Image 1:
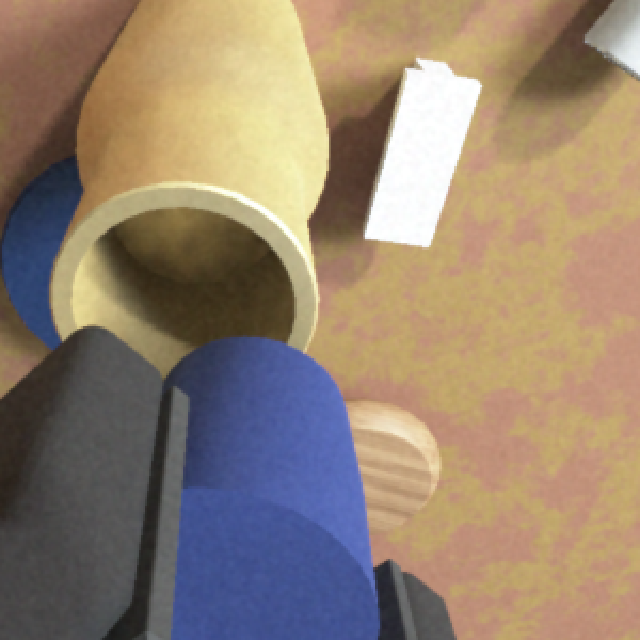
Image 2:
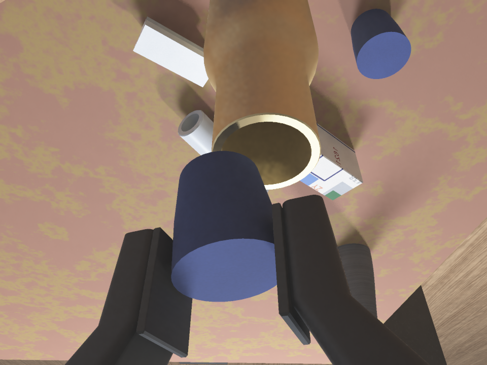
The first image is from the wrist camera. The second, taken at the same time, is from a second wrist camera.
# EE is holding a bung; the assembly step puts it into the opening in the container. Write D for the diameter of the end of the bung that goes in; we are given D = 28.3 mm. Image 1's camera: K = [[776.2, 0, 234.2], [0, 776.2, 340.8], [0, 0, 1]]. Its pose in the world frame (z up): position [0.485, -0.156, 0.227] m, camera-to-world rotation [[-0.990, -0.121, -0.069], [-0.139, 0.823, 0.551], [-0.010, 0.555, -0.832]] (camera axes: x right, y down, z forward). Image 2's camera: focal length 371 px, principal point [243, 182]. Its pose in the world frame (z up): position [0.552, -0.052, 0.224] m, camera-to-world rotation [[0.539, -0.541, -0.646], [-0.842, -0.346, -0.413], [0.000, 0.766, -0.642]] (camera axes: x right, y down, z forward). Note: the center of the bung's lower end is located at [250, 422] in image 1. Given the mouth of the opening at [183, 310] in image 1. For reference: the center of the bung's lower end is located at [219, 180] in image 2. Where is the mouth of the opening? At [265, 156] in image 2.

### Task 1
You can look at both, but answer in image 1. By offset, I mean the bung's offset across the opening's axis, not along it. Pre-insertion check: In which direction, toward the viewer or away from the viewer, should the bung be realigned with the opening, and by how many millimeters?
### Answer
Toward the viewer, 11.5 mm

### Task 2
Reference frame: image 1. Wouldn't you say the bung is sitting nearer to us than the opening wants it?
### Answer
No

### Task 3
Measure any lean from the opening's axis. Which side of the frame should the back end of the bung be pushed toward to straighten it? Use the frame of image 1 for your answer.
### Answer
Right

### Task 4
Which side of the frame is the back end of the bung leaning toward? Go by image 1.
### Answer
Left

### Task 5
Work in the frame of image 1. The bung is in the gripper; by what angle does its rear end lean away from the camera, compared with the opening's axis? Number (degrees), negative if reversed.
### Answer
-6

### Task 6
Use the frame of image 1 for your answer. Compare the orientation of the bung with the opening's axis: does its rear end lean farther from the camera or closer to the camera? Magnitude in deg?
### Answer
closer, 6 degrees

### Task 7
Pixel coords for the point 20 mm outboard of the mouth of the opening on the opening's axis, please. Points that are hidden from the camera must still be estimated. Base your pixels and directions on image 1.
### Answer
[171, 407]

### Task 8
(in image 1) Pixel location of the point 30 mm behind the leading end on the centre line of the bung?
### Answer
[218, 597]

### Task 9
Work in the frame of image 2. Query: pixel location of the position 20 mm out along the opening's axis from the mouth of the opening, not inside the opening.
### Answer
[268, 207]

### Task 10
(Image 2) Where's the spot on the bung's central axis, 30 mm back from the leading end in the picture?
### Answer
[230, 265]

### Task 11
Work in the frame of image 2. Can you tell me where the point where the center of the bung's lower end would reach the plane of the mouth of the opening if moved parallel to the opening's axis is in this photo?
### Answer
[220, 162]

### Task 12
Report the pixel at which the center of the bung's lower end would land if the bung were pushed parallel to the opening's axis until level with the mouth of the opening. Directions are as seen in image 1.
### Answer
[250, 385]

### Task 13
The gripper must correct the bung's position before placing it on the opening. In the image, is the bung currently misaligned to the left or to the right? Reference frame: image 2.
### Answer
To the left

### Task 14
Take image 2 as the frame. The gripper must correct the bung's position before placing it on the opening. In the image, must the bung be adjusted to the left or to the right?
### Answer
To the right

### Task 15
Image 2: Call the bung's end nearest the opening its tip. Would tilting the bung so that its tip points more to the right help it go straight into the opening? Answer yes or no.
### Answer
yes

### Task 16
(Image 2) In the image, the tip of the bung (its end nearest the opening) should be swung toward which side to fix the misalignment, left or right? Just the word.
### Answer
right

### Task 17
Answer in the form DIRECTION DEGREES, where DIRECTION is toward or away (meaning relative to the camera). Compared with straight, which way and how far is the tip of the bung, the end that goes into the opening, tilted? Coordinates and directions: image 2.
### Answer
away 3

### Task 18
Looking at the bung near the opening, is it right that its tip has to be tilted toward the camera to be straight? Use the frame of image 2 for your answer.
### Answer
Yes
